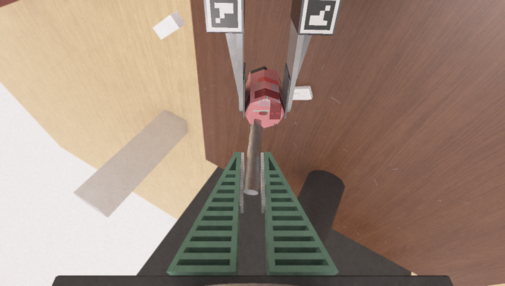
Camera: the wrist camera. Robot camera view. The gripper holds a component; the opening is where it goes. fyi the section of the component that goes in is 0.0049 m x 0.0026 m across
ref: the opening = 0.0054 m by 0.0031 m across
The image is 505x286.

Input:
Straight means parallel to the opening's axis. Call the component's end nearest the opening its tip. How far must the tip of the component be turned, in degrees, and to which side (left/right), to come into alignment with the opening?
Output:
4 degrees, left

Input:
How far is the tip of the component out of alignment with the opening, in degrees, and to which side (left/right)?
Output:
4 degrees, right

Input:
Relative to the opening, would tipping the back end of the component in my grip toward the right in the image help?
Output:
Yes

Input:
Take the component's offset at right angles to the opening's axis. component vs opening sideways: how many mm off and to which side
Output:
3 mm, left

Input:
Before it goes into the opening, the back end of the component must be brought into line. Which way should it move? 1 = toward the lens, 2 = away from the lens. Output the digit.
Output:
2

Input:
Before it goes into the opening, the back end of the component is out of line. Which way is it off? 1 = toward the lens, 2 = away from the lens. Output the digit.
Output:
1

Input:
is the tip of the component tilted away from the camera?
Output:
yes

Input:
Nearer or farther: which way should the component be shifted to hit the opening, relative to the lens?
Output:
Farther

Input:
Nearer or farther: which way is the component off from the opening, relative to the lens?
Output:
Nearer
